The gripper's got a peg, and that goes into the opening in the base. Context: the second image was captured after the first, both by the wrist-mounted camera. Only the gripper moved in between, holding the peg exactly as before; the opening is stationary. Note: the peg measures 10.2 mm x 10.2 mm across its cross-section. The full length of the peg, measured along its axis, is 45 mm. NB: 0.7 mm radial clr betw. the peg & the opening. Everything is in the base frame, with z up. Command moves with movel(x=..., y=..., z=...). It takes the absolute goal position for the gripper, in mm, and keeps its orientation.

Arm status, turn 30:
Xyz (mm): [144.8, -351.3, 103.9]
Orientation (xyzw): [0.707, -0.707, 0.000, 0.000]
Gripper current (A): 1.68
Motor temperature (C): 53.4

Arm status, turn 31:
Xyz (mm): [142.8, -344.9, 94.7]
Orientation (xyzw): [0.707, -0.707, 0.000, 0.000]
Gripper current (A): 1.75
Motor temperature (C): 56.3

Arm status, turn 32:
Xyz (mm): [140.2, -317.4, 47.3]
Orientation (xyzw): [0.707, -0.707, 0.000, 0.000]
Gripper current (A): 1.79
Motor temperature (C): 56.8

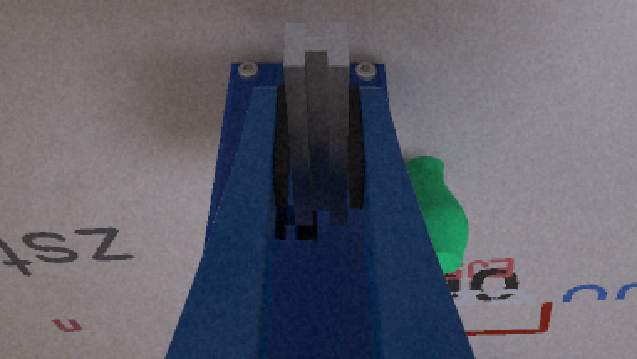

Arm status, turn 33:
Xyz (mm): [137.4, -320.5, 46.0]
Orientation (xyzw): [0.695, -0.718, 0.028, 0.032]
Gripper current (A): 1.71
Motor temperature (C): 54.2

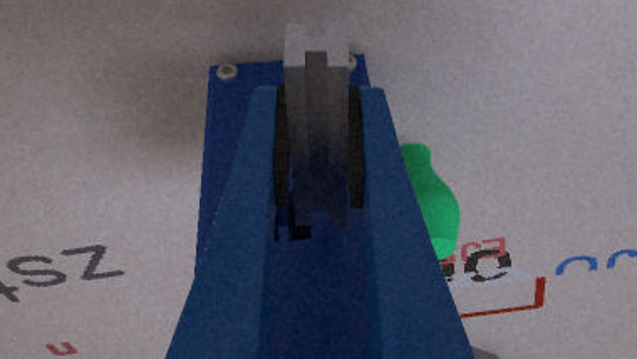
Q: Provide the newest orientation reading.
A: [0.695, -0.718, 0.028, 0.032]
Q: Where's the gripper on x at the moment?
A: 137.4 mm
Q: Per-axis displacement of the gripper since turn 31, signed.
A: [-5.4, 24.4, -48.7]
